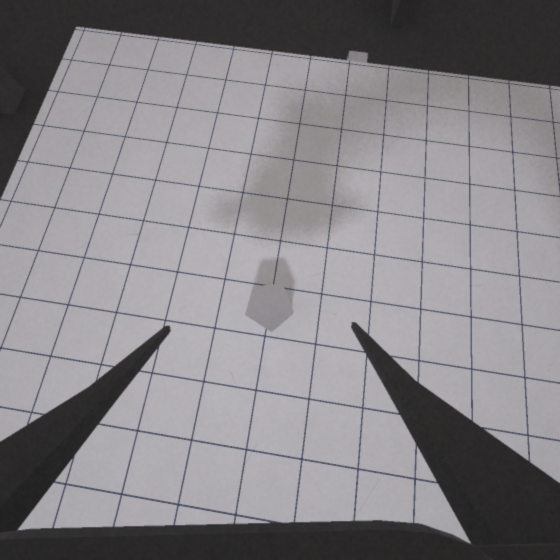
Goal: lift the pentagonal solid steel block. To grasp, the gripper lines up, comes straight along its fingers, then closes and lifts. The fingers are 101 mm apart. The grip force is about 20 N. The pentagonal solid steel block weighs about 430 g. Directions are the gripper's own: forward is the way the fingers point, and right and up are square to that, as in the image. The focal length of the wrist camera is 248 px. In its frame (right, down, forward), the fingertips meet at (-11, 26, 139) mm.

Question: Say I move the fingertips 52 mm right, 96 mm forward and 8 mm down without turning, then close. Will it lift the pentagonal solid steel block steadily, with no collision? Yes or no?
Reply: No

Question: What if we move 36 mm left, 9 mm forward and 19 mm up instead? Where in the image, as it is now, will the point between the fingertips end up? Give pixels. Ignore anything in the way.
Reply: (197, 290)

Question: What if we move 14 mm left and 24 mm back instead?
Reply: (228, 351)

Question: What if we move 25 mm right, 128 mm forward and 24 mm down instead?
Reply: (291, 289)

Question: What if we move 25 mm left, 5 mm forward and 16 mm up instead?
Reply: (216, 297)

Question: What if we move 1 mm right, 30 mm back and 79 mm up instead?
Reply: (251, 163)

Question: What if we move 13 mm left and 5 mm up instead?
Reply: (237, 319)

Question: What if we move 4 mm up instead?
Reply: (260, 321)

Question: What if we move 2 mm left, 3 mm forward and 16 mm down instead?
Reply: (258, 348)
